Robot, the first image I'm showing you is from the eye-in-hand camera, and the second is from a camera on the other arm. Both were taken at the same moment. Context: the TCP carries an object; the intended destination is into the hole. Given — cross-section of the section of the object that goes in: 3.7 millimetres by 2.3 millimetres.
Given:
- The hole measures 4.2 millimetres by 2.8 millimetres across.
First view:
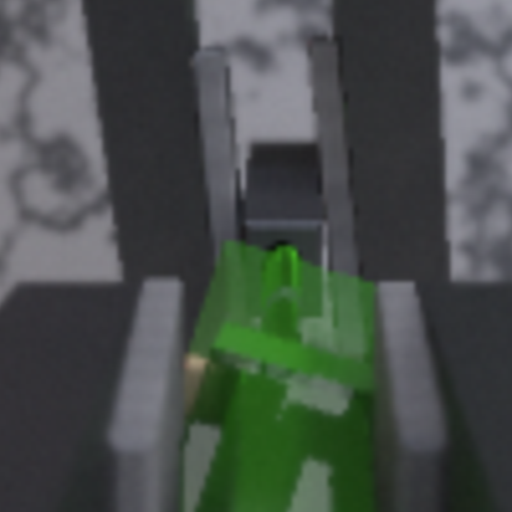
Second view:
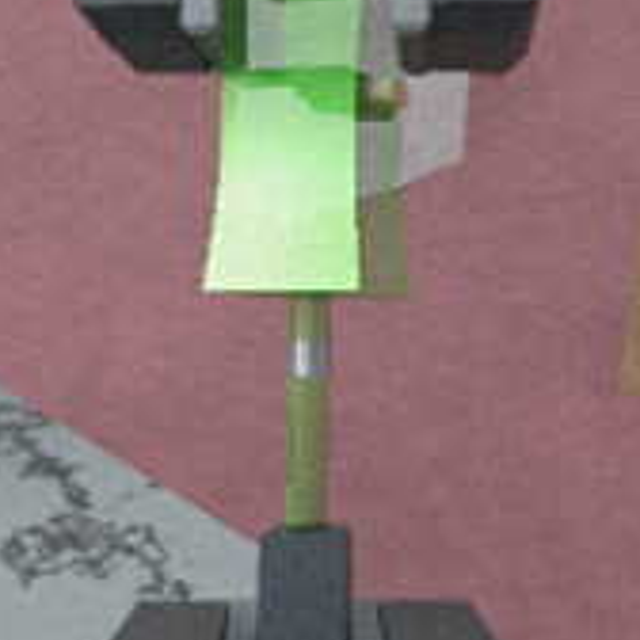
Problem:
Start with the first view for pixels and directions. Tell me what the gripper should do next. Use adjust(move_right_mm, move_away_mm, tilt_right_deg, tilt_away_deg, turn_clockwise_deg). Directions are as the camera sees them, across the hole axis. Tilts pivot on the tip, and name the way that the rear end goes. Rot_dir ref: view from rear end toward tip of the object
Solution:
adjust(0.0, 0.1, 0, 0, -17)
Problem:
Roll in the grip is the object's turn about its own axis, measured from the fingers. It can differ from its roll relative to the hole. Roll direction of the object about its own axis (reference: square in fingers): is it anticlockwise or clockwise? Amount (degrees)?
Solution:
clockwise, 17.1 deg
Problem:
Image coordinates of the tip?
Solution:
[281, 270]
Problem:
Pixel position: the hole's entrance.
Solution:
[282, 271]
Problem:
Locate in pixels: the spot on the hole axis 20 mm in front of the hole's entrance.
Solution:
[281, 372]
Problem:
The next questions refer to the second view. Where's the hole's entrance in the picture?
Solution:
[307, 528]
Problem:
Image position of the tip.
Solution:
[307, 525]
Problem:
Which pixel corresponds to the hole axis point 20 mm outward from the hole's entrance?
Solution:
[312, 209]
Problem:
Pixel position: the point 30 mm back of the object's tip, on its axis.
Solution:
[316, 44]
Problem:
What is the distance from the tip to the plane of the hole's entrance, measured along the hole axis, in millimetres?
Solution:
0.2 mm
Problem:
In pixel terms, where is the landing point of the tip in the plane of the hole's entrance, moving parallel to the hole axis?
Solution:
[307, 528]
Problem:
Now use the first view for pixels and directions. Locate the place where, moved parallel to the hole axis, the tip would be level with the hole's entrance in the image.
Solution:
[281, 270]
